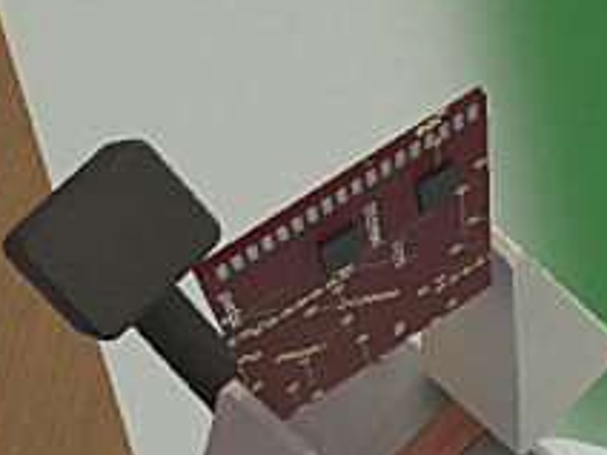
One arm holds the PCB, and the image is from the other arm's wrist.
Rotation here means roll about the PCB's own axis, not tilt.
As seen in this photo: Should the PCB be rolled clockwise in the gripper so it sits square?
No

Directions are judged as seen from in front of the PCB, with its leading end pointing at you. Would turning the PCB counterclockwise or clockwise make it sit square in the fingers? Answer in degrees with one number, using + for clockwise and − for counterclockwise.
-12

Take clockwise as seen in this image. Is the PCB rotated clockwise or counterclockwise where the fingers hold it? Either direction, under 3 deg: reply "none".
Clockwise
